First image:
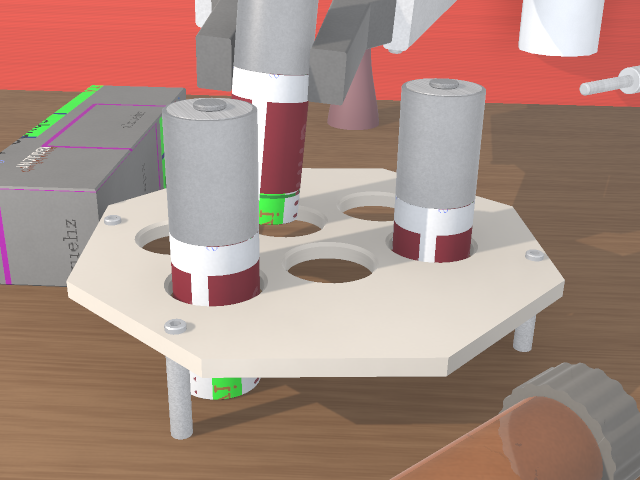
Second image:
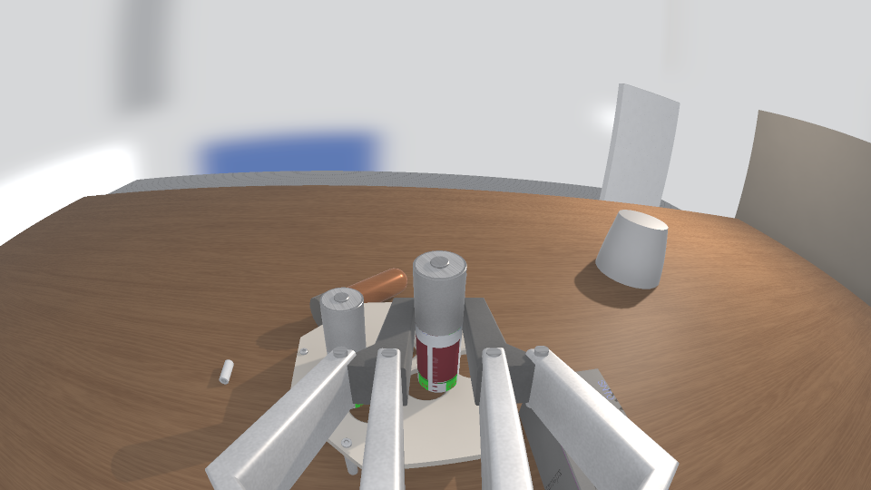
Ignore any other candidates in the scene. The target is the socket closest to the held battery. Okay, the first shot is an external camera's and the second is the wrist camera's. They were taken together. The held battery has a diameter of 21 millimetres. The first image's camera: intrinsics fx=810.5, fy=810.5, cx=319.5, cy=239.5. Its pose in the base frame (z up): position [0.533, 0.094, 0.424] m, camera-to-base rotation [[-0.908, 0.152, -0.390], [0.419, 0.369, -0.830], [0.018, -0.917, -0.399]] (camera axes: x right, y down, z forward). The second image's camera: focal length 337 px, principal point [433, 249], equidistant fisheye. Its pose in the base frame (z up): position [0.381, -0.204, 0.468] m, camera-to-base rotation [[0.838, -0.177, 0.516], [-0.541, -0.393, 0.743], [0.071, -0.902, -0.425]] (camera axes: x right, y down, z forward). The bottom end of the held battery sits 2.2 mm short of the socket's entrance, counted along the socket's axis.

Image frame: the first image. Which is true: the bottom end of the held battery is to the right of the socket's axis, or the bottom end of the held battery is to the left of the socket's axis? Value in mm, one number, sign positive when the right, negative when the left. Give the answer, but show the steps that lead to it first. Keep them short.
Leading end at [260, 214], socket at [284, 220]
Gap along the axis ≈ 2.2 mm
Pushed straight in, it lands at [260, 221]
Its miss has a component of 23.7 px to the left
Scale that way ≈ 3.49 px/mm
Offset = 23.7 / 3.49 = 6.8 mm
Answer: -6.8

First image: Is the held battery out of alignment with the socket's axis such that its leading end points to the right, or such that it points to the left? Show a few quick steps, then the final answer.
Leading end at [260, 214]
50 mm back along its center line: [275, 35]
If it were straight, that would be at [258, 36]
The difference has a component of 16.7 px to the right
At about 3.81 px/mm, that's 16.7 / 3.81 = 4.4 mm
Its top leans asin(4.4 / 50) = 5° that way, so its leading end points to the left
Answer: Left

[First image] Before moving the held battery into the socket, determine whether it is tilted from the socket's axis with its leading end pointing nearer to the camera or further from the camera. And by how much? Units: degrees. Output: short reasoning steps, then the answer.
If it were straight, the held battery would be seen about 68° from end-on
It's seen about 73° from end-on
Its top leans 73 - 68 = 5° further from the camera, so its leading end points nearer to the camera
Answer: 5 degrees nearer
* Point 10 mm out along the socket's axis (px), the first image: [284, 187]
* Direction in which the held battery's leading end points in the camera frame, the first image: [-0.10, 0.94, 0.32]
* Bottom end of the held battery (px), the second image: [438, 376]
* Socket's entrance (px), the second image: [425, 382]
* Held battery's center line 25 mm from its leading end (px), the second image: [438, 344]
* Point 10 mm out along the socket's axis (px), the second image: [426, 368]
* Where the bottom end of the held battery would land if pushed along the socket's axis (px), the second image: [437, 379]

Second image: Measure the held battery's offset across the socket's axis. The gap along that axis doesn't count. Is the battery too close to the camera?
No.

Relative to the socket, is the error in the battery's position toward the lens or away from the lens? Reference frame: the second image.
Away from the lens
